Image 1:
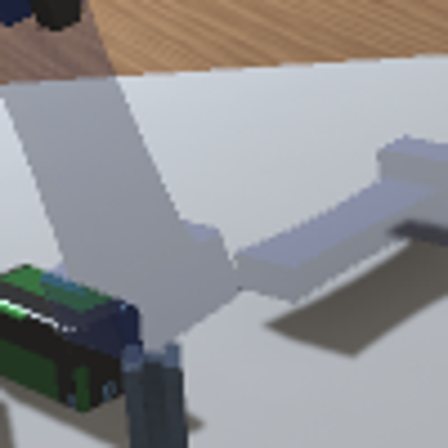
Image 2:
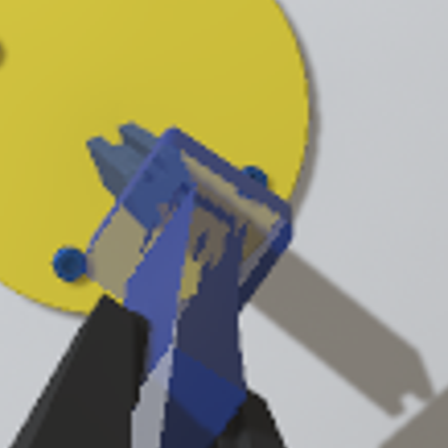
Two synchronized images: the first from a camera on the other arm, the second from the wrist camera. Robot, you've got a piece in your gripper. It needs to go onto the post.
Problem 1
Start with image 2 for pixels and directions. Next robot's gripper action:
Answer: Swing the piece's rear end 13.7 degrees right and 7.3 degrees up in the image, pivoting on its leading end. Turn it 34.6 degrees clockwise, as seen from its rear end. Move the piece 2.2 mm left and 3.5 mm up in the image. Then push it straight on.
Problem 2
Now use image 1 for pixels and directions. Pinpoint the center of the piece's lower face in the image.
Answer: (152, 315)
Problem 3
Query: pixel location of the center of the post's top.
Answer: (151, 356)
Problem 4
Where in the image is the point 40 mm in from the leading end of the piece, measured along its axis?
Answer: (45, 53)
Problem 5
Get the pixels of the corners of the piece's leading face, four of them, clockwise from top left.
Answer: (60, 338), (167, 269), (247, 291), (136, 366)
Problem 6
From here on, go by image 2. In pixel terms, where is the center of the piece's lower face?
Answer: (191, 226)
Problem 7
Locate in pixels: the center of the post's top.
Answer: (163, 190)
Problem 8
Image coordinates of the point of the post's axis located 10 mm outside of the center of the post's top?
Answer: (177, 201)
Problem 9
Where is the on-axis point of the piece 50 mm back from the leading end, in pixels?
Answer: (166, 386)
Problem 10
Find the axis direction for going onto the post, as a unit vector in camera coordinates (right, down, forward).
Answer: [-0.22, -0.03, 0.97]
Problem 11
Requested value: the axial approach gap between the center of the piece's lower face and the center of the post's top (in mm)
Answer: 8.0 mm
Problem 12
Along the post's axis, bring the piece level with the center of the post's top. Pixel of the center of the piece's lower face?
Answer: (179, 216)
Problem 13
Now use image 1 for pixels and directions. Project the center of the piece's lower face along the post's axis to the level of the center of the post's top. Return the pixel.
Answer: (157, 368)
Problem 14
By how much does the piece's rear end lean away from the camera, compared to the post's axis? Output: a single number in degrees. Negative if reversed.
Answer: -1.3
